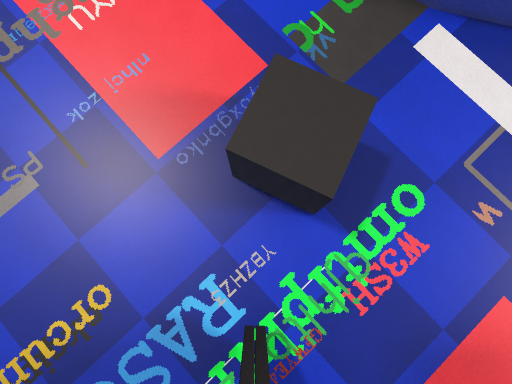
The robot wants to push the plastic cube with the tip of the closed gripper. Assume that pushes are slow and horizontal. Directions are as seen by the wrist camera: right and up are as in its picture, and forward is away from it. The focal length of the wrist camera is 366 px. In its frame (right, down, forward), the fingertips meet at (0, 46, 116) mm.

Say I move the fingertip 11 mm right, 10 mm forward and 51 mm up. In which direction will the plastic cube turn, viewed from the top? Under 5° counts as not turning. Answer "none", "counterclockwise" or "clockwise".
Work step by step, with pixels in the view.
The push goes from (254, 337) to (287, 179).
In the view, it goes mostly up.
The center of mass is at (296, 141). Projected to the push's height, it's at (294, 148).
The push's line passes through the center of mass.
Pushing up, through the center of mass, slides it with almost no turn.
Answer: none
